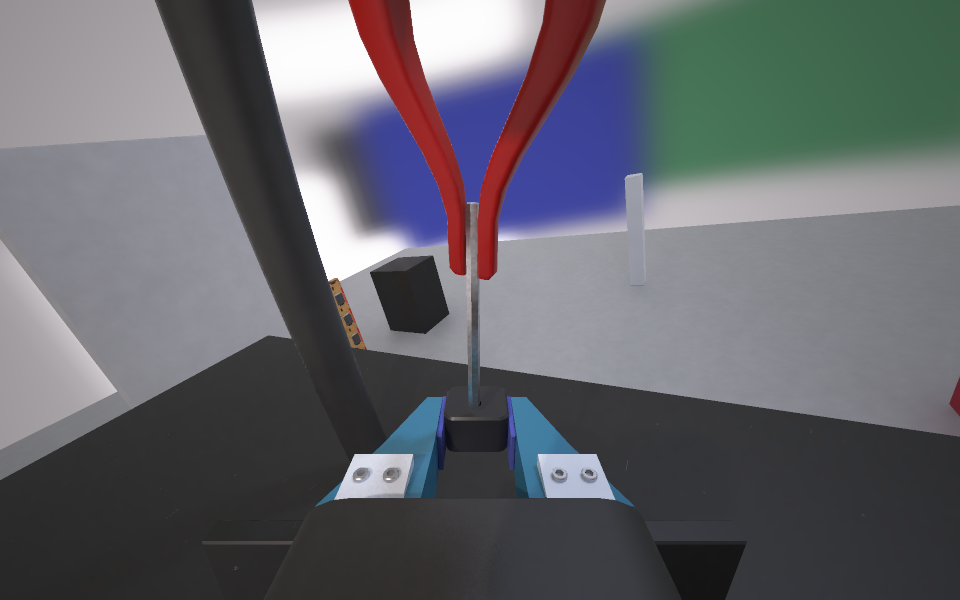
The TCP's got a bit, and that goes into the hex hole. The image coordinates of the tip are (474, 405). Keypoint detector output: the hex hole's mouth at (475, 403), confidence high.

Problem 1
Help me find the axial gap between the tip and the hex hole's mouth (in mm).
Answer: 4.3
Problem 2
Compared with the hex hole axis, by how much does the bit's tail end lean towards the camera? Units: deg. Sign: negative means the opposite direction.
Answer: 0
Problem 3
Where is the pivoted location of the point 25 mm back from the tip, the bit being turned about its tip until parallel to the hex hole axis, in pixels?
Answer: (473, 344)
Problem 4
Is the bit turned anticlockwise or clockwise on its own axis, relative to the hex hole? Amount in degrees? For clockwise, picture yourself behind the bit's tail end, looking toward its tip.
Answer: Can't tell exactly from this view: probably between 29° clockwise and 4° anticlockwise. A closer look or another angle would help.
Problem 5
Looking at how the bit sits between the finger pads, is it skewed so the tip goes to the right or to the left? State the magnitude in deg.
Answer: 3° right
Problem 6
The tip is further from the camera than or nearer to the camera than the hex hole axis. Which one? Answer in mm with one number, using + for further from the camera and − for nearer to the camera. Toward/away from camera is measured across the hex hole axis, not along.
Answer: -6.0
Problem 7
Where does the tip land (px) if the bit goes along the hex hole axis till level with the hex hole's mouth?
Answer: (474, 414)
